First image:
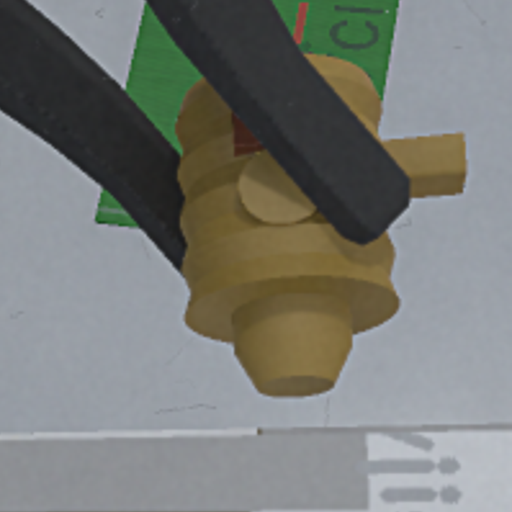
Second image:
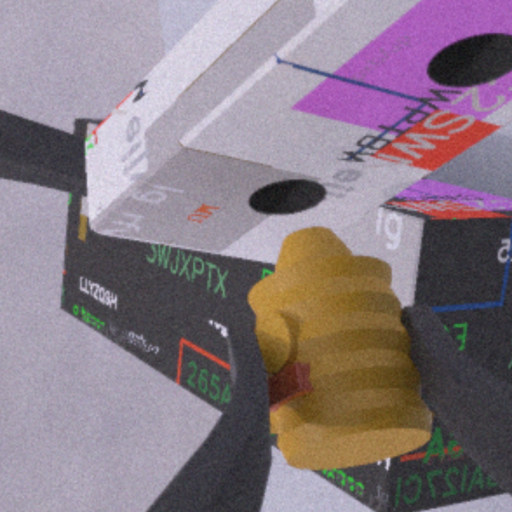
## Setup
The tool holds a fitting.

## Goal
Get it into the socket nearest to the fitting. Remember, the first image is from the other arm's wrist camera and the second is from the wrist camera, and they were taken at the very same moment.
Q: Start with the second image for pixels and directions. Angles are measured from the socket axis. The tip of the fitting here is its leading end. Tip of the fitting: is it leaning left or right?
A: Left.
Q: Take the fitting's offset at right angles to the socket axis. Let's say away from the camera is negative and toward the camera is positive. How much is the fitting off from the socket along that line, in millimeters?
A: +4.0 mm
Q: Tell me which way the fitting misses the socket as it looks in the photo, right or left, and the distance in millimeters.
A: Right, 2.1 millimeters
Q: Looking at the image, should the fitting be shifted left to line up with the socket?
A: Yes
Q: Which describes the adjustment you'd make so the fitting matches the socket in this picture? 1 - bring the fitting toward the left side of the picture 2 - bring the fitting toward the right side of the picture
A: 1
